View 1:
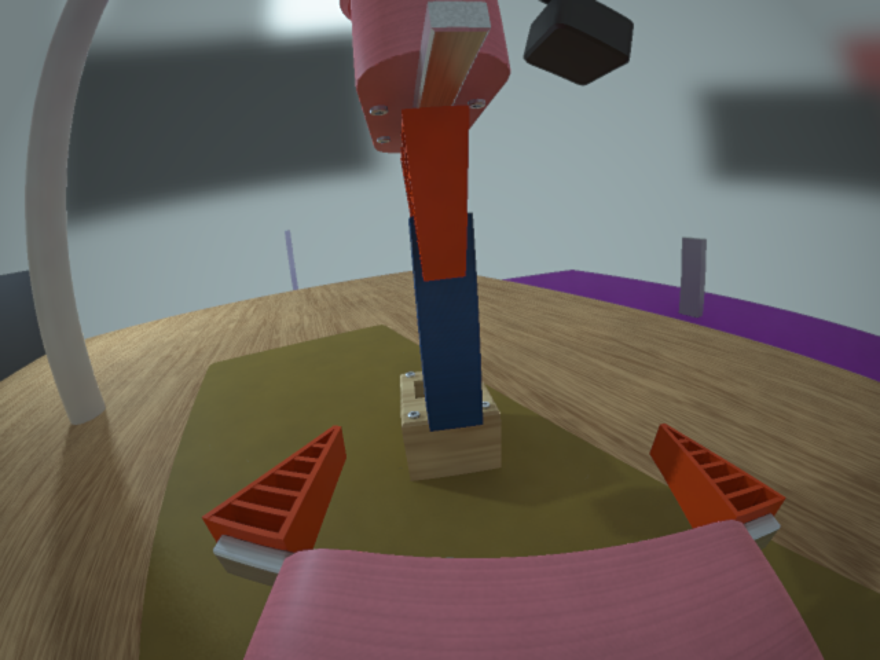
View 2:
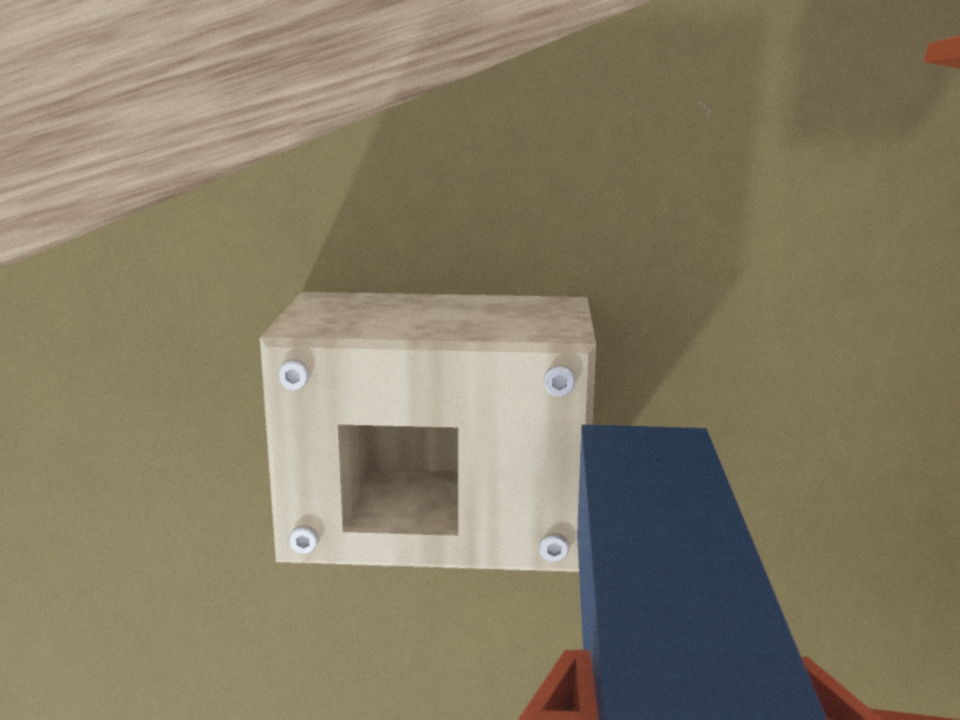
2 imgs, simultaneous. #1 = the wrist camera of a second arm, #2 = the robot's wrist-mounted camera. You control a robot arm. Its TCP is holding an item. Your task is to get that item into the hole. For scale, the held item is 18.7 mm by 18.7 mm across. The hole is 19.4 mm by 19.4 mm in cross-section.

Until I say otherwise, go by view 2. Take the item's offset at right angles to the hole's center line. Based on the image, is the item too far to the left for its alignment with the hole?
No

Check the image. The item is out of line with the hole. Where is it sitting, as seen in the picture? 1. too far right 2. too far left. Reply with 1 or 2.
1

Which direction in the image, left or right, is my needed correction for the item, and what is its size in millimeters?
Left, 38.1 mm

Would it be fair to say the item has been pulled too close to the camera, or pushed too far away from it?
pulled

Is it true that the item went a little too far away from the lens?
No

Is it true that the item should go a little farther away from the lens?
Yes
